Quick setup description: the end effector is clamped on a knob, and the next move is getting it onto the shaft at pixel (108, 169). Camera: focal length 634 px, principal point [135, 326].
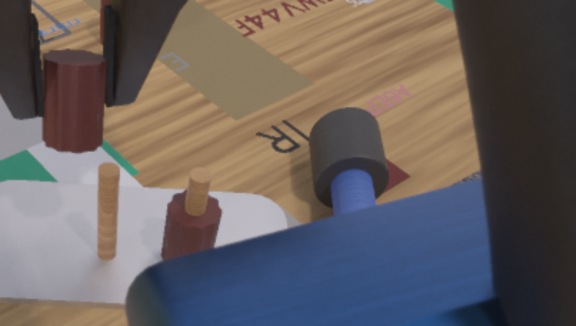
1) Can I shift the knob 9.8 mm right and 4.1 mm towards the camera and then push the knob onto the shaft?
Not yet. Swing the knob's top 2° left and 19° towards the camera, pivoting on its bottom. Then make that move, and guide it straight on.
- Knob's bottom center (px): [72, 142]
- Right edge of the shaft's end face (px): [120, 169]
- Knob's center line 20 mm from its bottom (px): [74, 64]
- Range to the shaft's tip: 17.9 cm
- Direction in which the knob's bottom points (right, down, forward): [-0.08, 0.80, 0.59]
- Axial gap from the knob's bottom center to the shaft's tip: 5.7 mm
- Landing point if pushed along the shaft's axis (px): [73, 158]
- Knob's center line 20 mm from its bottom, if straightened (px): [70, 75]
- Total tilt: 19°
